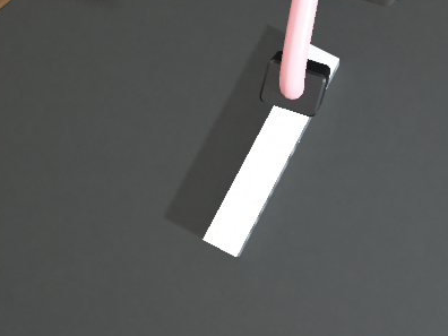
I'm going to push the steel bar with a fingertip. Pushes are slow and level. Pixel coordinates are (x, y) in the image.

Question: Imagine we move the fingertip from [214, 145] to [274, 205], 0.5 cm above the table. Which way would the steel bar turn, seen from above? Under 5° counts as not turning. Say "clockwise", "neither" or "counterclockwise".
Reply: counterclockwise
